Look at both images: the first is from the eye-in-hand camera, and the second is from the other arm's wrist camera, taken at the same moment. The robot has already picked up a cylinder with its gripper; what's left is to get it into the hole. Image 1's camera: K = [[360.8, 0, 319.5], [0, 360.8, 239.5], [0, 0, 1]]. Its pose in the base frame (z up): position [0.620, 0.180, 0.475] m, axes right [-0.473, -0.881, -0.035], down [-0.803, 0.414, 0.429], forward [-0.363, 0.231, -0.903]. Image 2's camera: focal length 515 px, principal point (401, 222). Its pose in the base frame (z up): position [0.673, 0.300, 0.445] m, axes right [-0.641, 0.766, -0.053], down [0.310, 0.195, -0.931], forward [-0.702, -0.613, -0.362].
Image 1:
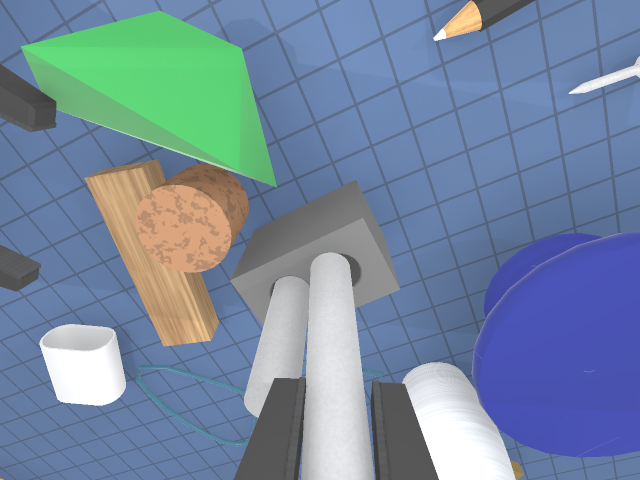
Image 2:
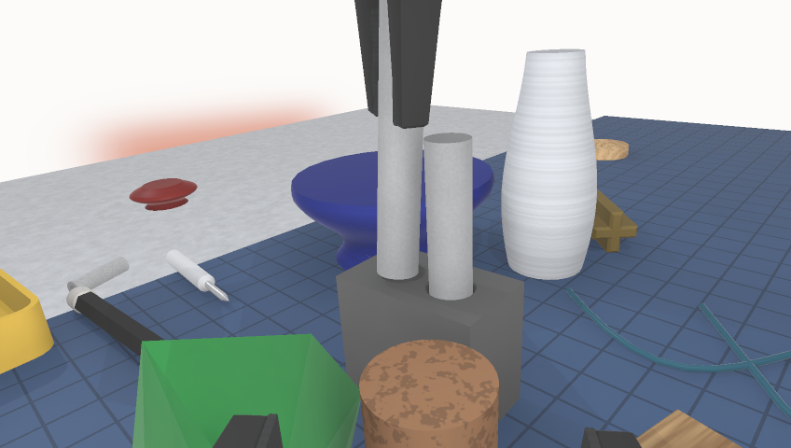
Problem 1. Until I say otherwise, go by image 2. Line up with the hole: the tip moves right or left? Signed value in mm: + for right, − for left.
2

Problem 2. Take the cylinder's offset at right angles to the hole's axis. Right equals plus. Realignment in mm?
2 mm

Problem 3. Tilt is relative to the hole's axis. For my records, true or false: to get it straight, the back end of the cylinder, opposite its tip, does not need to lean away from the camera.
True

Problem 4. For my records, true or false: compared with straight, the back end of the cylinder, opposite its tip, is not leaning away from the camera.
False

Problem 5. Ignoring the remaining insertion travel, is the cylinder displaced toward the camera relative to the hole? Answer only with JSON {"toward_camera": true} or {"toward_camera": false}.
{"toward_camera": true}

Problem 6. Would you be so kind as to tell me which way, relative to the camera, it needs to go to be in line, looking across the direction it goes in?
Away from the camera

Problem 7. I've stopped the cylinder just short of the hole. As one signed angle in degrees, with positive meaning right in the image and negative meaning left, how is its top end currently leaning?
4°

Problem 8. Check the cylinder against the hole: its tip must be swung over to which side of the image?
Right
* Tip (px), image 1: (330, 269)
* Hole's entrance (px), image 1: (339, 273)
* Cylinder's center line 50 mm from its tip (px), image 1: (335, 416)
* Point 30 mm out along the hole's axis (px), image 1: (340, 335)
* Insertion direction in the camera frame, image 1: [0.04, -0.43, 0.90]
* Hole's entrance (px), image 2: (402, 271)
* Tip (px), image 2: (397, 271)
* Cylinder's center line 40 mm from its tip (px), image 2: (400, 137)
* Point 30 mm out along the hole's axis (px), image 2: (397, 177)
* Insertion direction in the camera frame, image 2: [0.05, 0.93, 0.36]
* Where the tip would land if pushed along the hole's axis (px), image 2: (397, 277)
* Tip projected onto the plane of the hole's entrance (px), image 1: (330, 266)

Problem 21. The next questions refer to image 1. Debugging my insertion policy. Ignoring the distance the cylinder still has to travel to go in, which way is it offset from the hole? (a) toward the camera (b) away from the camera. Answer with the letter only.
a

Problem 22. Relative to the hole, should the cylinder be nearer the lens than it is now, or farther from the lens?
Farther

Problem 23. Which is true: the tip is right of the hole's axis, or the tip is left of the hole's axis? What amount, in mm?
Left, 3 mm

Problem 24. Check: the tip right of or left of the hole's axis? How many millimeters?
Left, 3 mm

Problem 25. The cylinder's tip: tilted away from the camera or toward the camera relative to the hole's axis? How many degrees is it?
Toward, 5°

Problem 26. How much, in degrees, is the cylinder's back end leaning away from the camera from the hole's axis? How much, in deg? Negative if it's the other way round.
5
